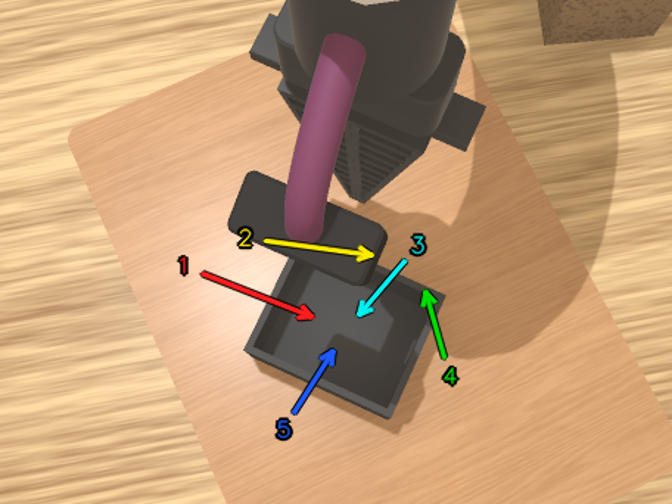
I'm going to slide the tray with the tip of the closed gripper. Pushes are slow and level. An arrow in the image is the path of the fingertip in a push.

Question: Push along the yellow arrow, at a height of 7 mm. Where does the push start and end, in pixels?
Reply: From (265, 240) to (371, 255)

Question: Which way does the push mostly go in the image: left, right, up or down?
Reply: right

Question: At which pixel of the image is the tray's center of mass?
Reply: (345, 328)

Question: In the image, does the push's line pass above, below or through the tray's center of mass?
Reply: Above it

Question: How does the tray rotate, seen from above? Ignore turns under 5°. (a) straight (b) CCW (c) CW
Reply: c
